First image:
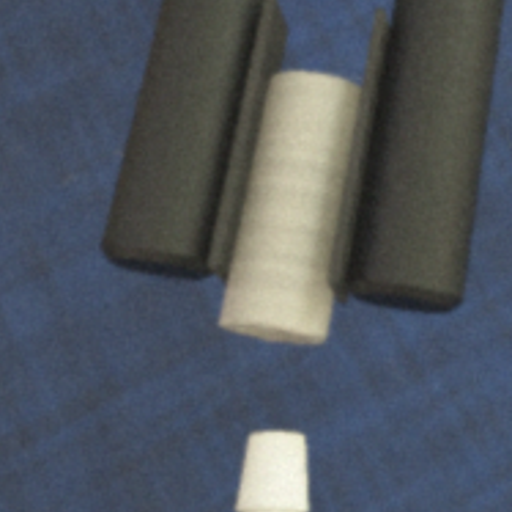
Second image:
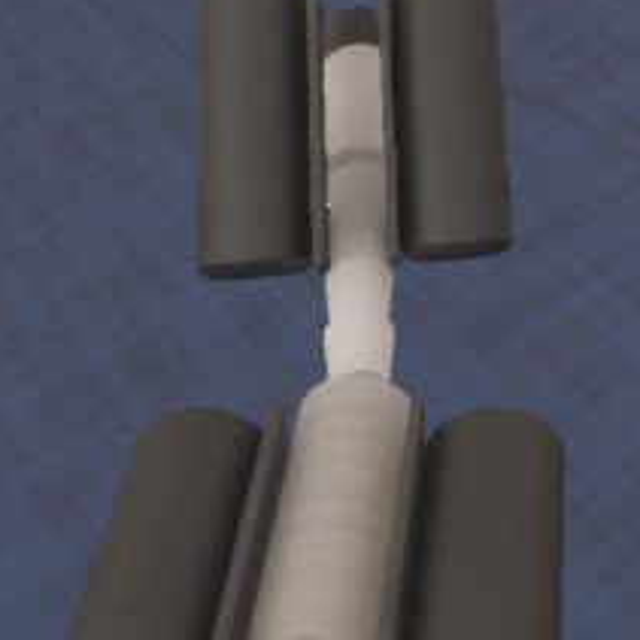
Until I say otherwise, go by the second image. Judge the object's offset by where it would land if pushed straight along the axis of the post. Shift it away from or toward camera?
Away
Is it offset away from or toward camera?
Toward
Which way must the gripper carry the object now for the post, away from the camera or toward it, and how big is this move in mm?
Away from the camera, 6 mm.
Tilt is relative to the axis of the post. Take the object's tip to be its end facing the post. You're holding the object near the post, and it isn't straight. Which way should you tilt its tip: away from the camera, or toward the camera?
toward
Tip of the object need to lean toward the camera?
Yes
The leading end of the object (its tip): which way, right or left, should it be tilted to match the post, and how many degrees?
Left, 8°
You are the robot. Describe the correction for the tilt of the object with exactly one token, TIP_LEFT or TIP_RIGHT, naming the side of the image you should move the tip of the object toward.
TIP_LEFT
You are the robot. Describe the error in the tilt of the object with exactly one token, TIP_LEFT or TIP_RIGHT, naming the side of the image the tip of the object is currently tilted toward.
TIP_RIGHT
